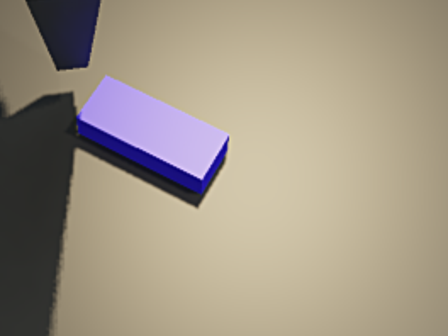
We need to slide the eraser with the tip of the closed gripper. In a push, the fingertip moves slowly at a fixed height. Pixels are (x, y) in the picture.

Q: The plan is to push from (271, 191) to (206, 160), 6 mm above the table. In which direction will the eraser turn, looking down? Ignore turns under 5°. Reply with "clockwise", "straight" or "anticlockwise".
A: straight
